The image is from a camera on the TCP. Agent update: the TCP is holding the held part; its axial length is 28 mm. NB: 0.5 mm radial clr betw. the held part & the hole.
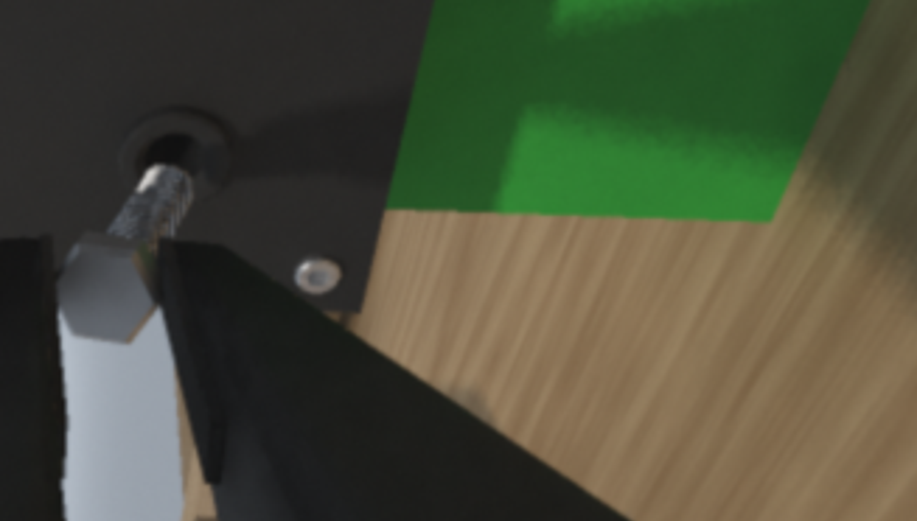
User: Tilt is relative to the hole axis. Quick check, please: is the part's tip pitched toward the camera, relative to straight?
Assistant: No

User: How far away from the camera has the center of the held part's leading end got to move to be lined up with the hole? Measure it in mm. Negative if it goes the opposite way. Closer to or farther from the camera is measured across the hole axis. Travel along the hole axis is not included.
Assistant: +2
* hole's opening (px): (175, 164)
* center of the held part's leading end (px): (168, 189)
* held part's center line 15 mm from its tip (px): (136, 240)
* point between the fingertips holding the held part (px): (103, 258)
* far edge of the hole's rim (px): (178, 188)
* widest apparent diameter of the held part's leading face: 51 px
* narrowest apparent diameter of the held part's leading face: 48 px
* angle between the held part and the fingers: 17°
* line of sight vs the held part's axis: 20°

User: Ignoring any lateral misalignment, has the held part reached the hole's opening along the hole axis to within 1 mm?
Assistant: no
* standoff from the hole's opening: 7 mm
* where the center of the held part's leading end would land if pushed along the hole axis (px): (164, 151)
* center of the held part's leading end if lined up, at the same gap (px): (180, 201)
